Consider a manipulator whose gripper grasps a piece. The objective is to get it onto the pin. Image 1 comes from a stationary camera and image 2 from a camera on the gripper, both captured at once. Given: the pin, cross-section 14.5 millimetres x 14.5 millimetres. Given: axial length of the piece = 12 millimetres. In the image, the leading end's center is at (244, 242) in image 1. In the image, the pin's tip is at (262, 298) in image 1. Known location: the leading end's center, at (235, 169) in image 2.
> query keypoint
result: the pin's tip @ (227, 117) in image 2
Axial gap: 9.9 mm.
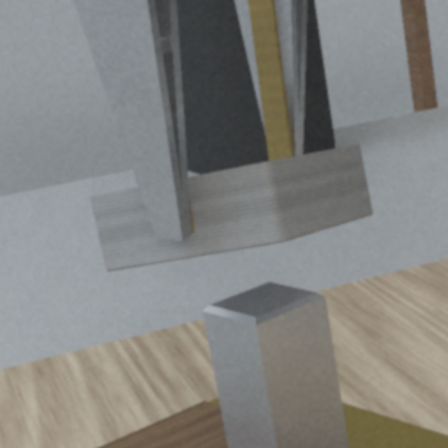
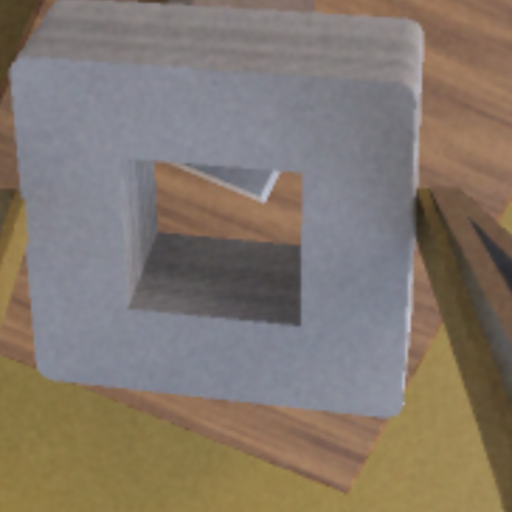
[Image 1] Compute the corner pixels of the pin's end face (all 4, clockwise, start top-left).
(208, 305), (269, 281), (317, 292), (256, 317)

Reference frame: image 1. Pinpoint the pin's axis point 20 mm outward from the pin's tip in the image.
(242, 179)

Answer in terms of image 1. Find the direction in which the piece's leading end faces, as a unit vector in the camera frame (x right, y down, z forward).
[0.19, 0.97, 0.13]

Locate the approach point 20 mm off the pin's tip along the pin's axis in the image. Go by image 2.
(224, 205)

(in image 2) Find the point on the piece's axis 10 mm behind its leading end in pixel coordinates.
(215, 231)

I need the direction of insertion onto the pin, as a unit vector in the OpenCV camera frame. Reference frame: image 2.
[0.03, -0.28, 0.96]

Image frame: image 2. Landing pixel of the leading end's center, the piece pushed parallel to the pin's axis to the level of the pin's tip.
(236, 128)

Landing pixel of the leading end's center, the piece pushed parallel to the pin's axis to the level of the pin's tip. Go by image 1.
(254, 300)

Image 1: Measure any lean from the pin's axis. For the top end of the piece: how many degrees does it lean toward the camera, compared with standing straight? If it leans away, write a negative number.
-12°

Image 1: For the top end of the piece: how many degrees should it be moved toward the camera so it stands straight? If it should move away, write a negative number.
+12°

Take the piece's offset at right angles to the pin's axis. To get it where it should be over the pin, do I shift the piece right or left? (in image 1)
right

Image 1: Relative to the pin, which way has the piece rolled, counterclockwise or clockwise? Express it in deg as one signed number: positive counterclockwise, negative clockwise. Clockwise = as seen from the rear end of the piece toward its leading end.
24

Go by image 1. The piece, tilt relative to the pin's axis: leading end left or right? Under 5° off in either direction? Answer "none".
none
